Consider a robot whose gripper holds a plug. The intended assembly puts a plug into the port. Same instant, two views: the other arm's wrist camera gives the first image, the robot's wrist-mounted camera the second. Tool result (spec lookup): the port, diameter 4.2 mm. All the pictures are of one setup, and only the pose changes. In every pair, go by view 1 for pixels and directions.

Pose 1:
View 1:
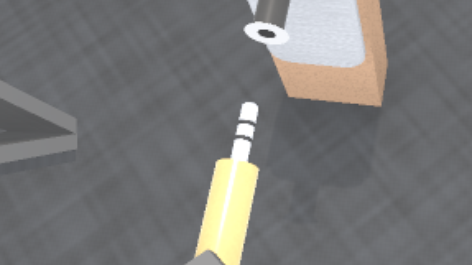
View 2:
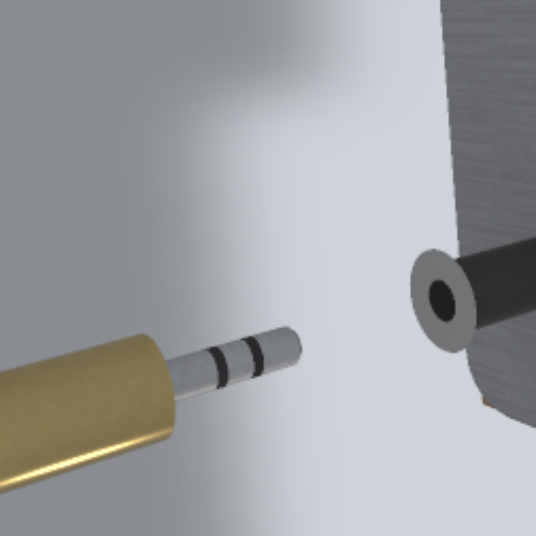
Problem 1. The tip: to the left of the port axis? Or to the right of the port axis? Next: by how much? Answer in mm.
0.0 mm
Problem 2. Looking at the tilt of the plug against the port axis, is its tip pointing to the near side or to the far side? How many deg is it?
Far side, 1 deg
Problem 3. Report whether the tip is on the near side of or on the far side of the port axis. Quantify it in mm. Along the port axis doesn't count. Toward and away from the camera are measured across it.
0.0 mm
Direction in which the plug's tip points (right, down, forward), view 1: [0.13, -0.89, 0.44]

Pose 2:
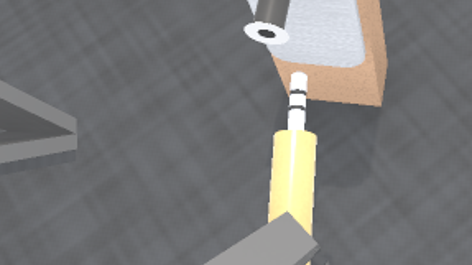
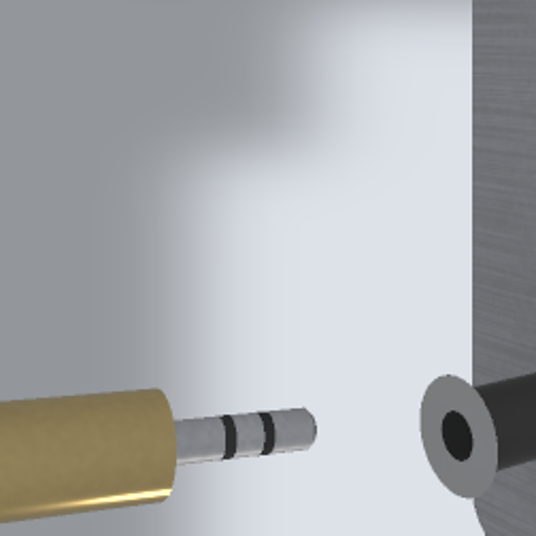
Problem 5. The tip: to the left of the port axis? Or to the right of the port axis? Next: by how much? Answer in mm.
Right, 8.8 mm
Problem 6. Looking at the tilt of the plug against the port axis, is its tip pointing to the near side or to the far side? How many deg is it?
Near side, 2 deg
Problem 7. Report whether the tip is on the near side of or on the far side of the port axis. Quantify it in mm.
Near side, 2.5 mm
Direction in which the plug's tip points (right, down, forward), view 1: [0.03, -0.92, 0.38]

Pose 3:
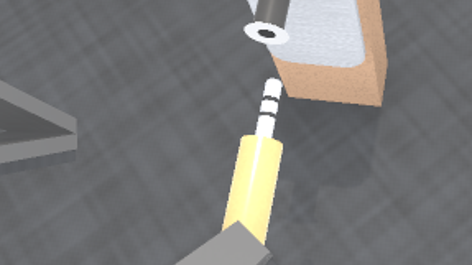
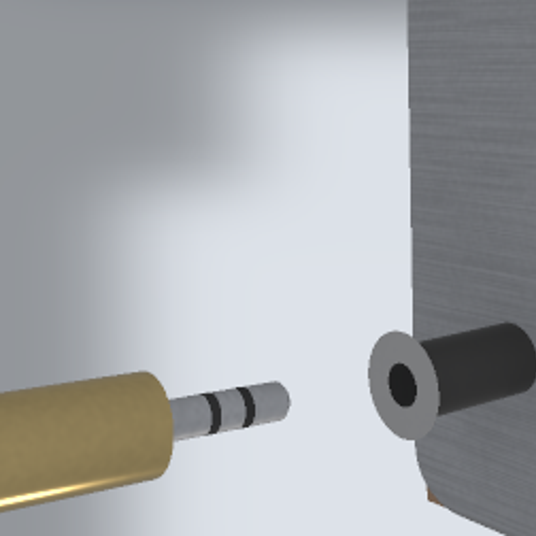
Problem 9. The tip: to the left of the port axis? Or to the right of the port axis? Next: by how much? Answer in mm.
Right, 3.9 mm
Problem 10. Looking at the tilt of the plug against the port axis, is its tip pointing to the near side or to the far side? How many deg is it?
Near side, 3 deg
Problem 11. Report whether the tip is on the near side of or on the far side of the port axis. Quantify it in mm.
Near side, 1.2 mm
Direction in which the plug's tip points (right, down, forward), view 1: [0.14, -0.91, 0.39]

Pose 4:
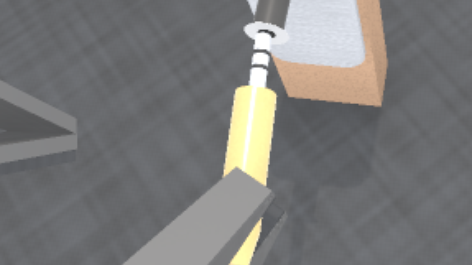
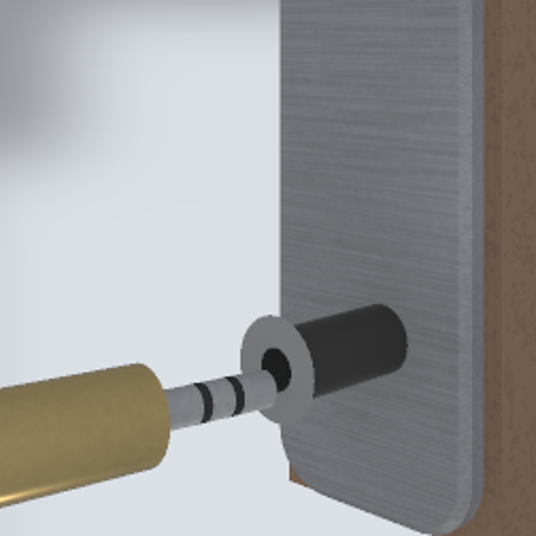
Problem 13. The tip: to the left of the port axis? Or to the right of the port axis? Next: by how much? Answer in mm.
Left, 0.6 mm
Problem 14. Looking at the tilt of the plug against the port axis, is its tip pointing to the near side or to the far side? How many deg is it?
Near side, 1 deg
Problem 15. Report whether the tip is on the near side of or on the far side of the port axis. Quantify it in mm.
Near side, 1.4 mm
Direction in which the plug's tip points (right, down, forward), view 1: [0.07, -0.91, 0.41]

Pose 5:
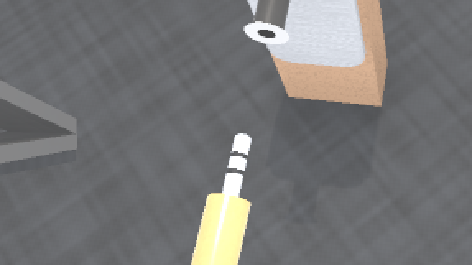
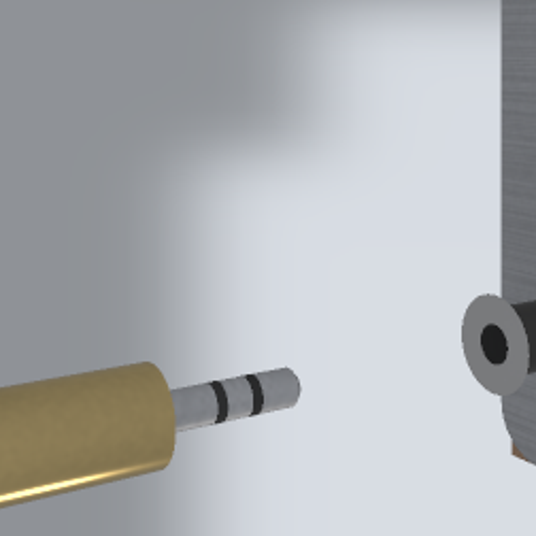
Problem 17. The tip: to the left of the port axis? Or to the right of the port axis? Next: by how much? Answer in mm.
0.0 mm
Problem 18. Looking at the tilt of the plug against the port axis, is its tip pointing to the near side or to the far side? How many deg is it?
0 deg
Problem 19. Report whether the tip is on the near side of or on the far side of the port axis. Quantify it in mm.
0.0 mm
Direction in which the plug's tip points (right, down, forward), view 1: [0.14, -0.89, 0.43]
